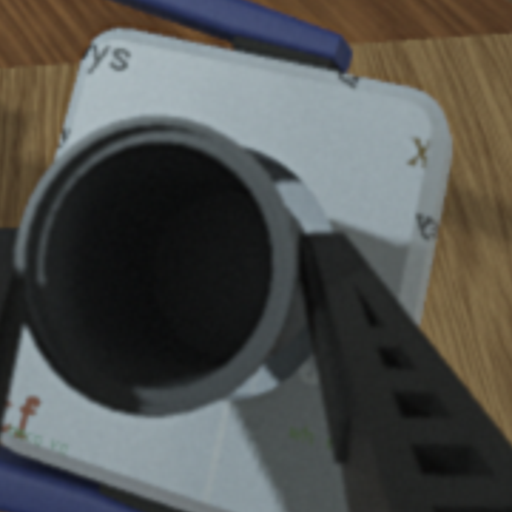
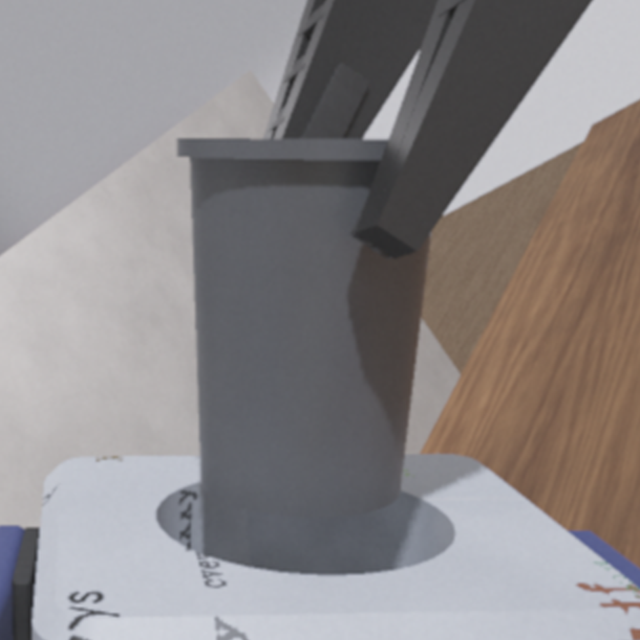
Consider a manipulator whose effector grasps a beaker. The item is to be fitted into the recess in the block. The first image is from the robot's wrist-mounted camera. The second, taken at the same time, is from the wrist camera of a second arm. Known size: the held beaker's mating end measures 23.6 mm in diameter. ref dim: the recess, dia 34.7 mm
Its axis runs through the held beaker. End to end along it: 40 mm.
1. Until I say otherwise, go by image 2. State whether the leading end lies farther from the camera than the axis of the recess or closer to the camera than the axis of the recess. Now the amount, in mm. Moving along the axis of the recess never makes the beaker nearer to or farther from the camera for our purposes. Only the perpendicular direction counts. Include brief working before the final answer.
Image 2: leading end at (299, 483), recess at (302, 517)
Image 1: leading end at (231, 273), recess at (215, 268)
Let g be the gap along the axis, d the offset away from image 2's camera, and s the offset to the right in image 2
s ≈ -0.6 mm
In image 2 it looks 3.9 mm out along the axis: 0.94 g + 0.34 d = 3.9
In image 1 it looks -2.3 mm out along the axis: 0.23 g - 0.93 d + 0.3 s = -2.3
Solving: g = 3.1 mm, d = 3.0 mm
Final answer: 3.0 mm farther
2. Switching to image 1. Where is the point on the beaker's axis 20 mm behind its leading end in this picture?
(196, 268)
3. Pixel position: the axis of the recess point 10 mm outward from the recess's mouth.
(198, 265)
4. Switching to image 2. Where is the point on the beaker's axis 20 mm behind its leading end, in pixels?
(305, 318)
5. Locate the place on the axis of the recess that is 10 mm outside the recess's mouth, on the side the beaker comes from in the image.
(305, 434)
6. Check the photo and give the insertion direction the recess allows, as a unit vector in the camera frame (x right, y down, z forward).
[-0.01, 0.98, 0.21]
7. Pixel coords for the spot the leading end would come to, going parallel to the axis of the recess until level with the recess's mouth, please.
(297, 508)
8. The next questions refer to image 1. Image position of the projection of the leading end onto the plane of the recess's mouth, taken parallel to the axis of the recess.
(235, 274)
